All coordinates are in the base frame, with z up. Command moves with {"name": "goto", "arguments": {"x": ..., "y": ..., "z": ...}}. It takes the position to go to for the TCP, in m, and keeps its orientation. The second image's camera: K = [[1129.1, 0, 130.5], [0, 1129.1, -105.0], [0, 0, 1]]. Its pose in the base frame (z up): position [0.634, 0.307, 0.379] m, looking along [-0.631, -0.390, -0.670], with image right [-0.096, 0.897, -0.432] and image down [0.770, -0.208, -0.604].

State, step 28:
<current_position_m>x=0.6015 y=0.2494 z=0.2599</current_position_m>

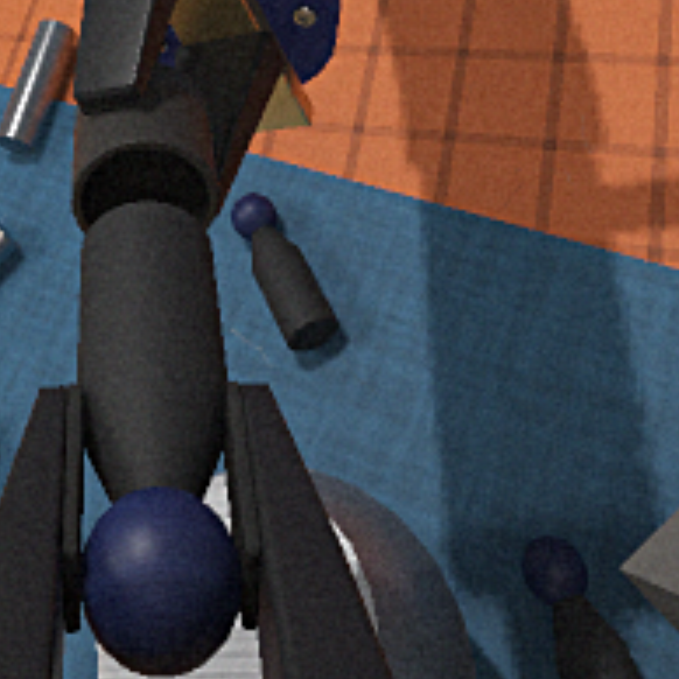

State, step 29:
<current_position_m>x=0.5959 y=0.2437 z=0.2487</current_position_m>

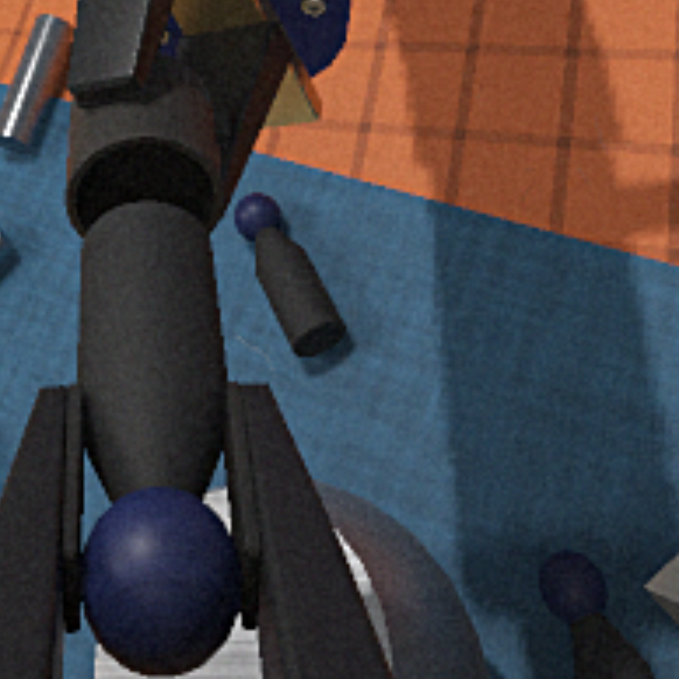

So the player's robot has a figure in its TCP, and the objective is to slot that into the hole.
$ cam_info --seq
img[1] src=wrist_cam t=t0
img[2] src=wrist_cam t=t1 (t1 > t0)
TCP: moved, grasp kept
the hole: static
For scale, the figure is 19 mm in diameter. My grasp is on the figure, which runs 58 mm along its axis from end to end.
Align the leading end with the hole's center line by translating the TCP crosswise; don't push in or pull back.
{"name": "goto", "arguments": {"x": 0.5959, "y": 0.2438, "z": 0.2487}}
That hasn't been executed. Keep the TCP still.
{"name": "goto", "arguments": {"x": 0.5959, "y": 0.2437, "z": 0.2487}}
